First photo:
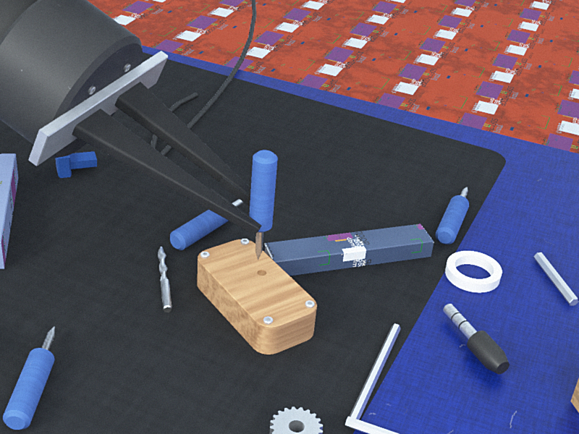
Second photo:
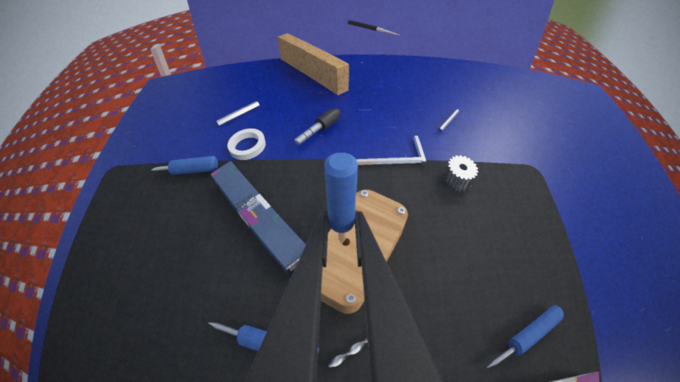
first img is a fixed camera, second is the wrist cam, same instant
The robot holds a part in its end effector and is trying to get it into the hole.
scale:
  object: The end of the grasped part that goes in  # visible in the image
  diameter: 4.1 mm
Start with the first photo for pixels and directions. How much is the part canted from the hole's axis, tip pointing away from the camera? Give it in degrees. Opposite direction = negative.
0.0

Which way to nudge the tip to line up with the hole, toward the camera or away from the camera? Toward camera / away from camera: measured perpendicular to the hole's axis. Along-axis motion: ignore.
Toward

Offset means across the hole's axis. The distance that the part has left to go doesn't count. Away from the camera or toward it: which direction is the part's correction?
Toward the camera.
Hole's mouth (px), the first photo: (261, 272)
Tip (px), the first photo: (258, 259)
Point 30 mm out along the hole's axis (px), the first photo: (265, 229)
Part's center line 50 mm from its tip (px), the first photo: (263, 184)
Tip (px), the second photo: (341, 243)
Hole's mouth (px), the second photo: (345, 241)
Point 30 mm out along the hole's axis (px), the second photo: (346, 215)
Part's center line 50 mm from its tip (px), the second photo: (341, 191)
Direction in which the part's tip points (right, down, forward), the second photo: [0.01, 0.59, 0.81]
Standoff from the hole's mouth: 6.4 mm
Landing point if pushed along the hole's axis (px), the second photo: (341, 247)
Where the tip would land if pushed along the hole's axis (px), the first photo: (257, 268)
